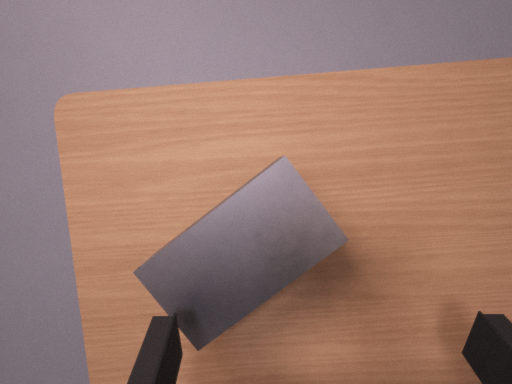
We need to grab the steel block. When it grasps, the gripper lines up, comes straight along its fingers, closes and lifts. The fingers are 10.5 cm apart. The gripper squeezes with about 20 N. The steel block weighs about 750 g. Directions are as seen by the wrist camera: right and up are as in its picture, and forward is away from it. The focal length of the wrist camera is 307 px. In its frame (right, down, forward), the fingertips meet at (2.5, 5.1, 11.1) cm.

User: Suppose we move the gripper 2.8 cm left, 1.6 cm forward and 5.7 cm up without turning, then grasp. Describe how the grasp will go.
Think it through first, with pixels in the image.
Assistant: Open fingertips: (122, 179) and (374, 178)
Their height above the table: 2.1 cm
Way in: clear.
The fingers overlap it by 1.4 cm from their tips.
They meet a corner or a slope.
That's too steep for friction to hold.
Answer: It slips out as the fingers close.

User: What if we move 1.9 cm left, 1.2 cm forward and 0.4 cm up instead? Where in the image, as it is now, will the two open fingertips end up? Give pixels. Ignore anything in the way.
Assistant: (139, 311) and (401, 309)

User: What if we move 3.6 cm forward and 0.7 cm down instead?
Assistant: (198, 315) and (417, 314)

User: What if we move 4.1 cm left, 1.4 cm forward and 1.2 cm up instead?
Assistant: (86, 288) and (344, 286)

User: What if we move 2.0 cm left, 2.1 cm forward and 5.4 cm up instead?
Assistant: (146, 186) and (389, 184)
